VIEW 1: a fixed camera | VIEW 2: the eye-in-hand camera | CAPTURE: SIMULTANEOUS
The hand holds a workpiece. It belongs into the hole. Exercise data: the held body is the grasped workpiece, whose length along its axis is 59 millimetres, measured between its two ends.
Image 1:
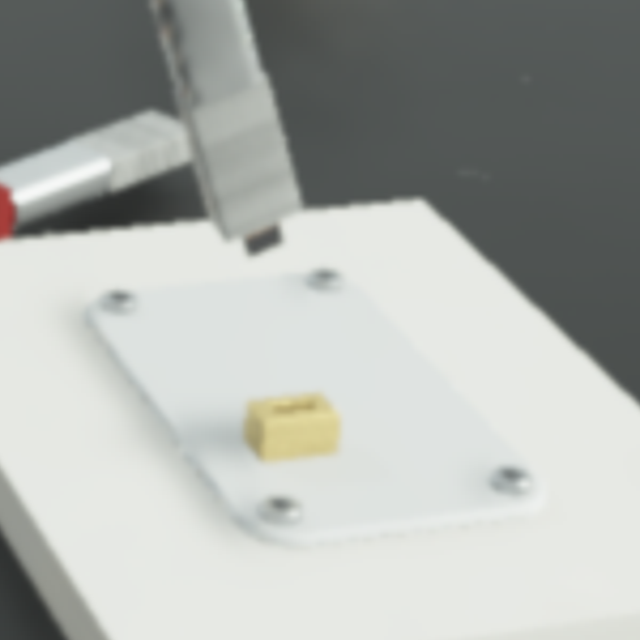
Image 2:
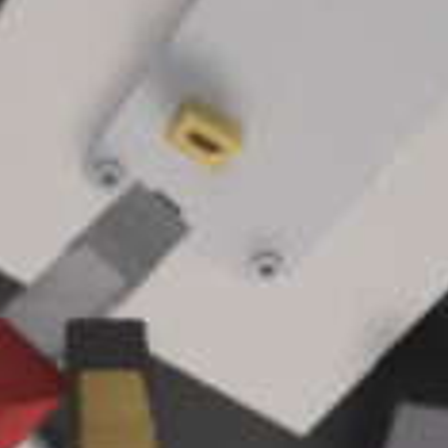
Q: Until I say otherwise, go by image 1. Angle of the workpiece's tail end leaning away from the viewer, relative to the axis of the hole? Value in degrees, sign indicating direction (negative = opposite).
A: -13
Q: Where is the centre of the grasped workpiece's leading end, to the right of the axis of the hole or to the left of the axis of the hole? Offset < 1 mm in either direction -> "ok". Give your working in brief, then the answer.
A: Leading end at (265, 249), hole at (294, 405)
Gap along the axis ≈ 23.1 mm
Pushed straight in, it lands at (253, 408)
Its miss has a component of 40.2 px to the left
Scale that way ≈ 7.63 px/mm
Offset = 40.2 / 7.63 = 5.3 mm
=> left
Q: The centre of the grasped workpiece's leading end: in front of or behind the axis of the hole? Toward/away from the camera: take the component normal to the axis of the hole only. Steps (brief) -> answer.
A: Image 1: leading end at (265, 249), hole at (294, 405)
Image 2: leading end at (168, 202), hole at (204, 144)
Let g be the gap along the axis, d the offset away from image 1's camera, and s the offset to the right in image 1
s ≈ -5.3 mm
In image 1 it looks 19.6 mm out along the axis: 0.89 g + 0.46 d = 19.6
In image 2 it looks -4.6 mm across the axis (right is positive): 0.82 d + 0.58 s = -4.6
Solving: g = 23.0 mm, d = -1.9 mm
=> in front
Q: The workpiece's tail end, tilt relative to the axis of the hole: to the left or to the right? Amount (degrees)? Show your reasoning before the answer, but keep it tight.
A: Leading end at (265, 249)
30 mm back along its center line: (212, 58)
If it were straight, that would be at (282, 30)
The difference has a component of 67.4 px to the left
At about 8.09 px/mm, that's 67.4 / 8.09 = 8.3 mm
Its tail end leans asin(8.3 / 30) = 16° that way, so its leading end points to the right
=> left, 16°
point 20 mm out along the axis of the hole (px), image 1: (305, 268)
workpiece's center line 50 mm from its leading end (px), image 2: (7, 364)
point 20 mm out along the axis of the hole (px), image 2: (199, 211)
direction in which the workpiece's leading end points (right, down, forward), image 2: [0.45, -0.48, 0.75]
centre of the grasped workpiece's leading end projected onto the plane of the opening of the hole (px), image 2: (176, 124)
